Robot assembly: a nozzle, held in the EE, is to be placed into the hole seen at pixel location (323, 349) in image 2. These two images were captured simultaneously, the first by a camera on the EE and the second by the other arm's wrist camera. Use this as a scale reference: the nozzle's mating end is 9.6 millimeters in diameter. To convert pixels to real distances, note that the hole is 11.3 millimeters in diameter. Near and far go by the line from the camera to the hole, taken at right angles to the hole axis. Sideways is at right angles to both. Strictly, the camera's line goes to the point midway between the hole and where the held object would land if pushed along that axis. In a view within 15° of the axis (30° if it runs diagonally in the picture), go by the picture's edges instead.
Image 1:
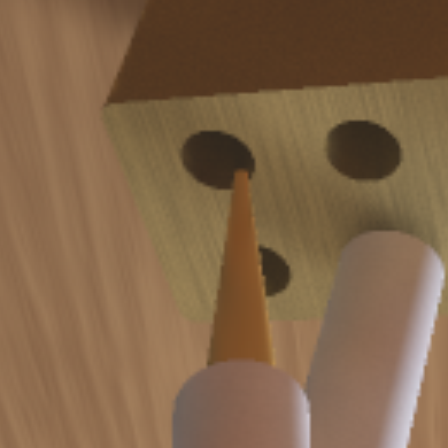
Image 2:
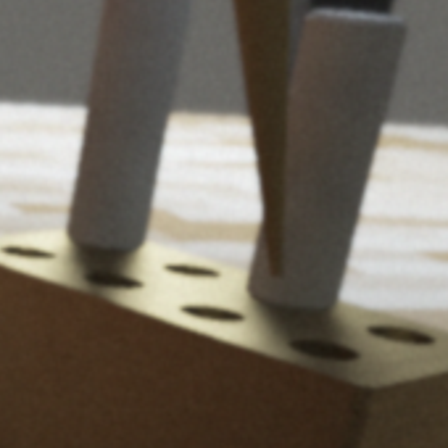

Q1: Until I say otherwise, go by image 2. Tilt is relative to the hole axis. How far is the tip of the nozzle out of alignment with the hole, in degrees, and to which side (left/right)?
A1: 15.6 degrees, right
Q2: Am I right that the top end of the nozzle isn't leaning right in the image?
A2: Yes
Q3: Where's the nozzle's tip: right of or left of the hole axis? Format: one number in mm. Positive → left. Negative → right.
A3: 10
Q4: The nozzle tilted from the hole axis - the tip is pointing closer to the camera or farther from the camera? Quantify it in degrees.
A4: 3.0 degrees closer
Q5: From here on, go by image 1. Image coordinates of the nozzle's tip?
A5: (241, 175)
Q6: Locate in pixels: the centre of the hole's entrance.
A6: (218, 160)
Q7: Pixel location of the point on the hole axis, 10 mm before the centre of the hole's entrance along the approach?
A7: (202, 206)
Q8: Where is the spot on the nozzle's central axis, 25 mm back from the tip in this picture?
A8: (241, 282)
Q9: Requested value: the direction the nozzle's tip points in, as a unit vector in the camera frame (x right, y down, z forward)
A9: [0.00, -0.72, 0.69]
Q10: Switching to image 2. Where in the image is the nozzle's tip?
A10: (276, 275)
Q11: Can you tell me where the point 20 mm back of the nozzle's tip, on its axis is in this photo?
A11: (269, 146)
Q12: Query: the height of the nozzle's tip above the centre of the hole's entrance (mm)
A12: 11
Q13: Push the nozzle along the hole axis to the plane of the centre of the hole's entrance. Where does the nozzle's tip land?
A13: (261, 340)
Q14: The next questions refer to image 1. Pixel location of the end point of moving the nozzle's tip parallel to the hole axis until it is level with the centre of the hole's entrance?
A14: (257, 125)
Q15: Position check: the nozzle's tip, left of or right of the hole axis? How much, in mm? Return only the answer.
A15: 4 mm right
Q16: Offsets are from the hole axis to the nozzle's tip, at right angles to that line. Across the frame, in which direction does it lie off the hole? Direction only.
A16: right
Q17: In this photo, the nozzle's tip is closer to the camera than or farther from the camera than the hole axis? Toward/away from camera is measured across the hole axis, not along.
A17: closer
